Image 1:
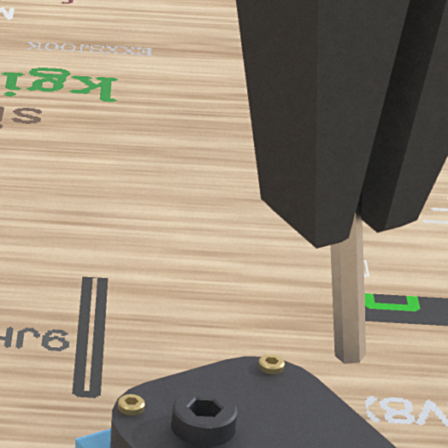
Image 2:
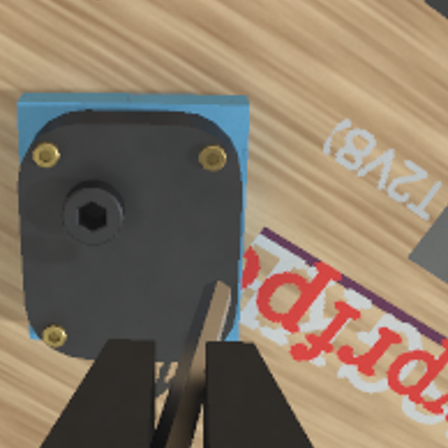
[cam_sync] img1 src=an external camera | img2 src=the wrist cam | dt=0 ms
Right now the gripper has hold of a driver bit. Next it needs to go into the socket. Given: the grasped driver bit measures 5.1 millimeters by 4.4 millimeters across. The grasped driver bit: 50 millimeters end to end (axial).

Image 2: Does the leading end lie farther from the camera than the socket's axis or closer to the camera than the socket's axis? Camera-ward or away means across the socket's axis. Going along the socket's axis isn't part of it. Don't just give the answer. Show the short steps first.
Image 2: leading end at [217, 292], socket at [92, 217]
Image 1: leading end at [350, 356], socket at [205, 406]
Let g be the gap along the axis, d the offset away from image 2's camera, and s the offset to the right in image 2
s ≈ 22.4 mm
In image 2 it looks 6.6 mm out along the axis: 0.4 g + 0.9 d - 0.17 s = 6.6
In image 1 it looks 10.7 mm out along the axis: 0.82 g - 0.5 d + 0.3 s = 10.7
Solving: g = 9.4 mm, d = 7.4 mm
Final answer: Farther

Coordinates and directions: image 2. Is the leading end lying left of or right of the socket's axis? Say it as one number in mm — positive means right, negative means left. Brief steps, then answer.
Leading end at [217, 292], socket at [92, 217]
Gap along the axis ≈ 9.5 mm
Pushed straight in, it lands at [216, 268]
Its miss has a component of 128.6 px right
Scale that way ≈ 5.74 px/mm
Offset = 128.6 / 5.74 = 22.4 mm
Final answer: 22.4

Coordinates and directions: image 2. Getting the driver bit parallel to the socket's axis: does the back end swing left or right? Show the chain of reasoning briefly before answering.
Leading end at [217, 292]
30 mm back along its center line: [188, 388]
If it were straight, that would be at [223, 394]
The difference has a component of 34.9 px left
At about 7.31 px/mm, that's 34.9 / 7.31 = 4.8 mm
Its back end leans asin(4.8 / 30) = 9° that way, so its leading end points right
Final answer: Right
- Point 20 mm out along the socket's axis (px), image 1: [214, 305]
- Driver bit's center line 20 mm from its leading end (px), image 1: [347, 256]
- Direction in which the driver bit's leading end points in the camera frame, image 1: [0.13, 0.84, 0.53]
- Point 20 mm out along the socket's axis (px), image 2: [78, 268]
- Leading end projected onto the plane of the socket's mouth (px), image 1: [343, 403]

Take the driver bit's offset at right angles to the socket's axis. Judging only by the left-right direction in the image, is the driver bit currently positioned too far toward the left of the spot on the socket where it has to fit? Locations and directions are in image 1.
No

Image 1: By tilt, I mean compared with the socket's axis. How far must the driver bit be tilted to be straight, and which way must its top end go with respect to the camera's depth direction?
5 degrees, top end away from the camera
